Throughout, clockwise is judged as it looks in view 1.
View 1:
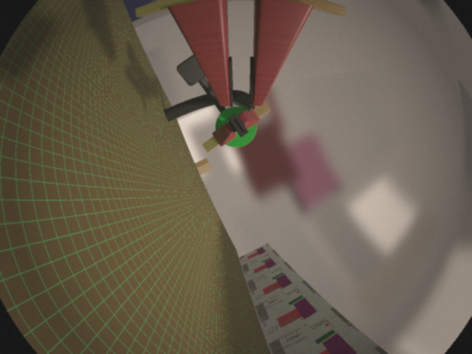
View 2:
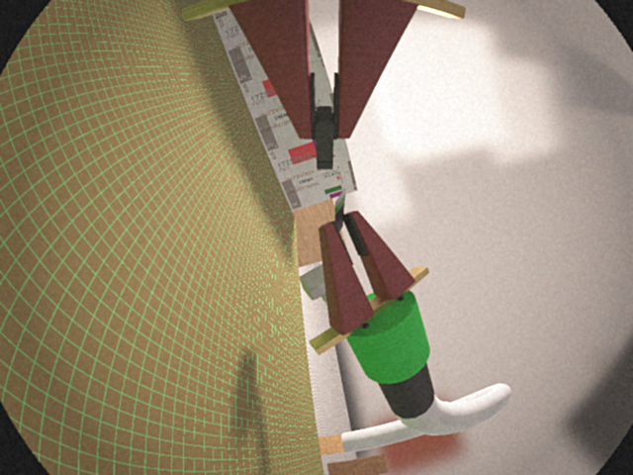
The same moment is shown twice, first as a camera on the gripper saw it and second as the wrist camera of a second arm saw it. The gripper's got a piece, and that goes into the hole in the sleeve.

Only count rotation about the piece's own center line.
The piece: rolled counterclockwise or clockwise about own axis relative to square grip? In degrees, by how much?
29 degrees clockwise
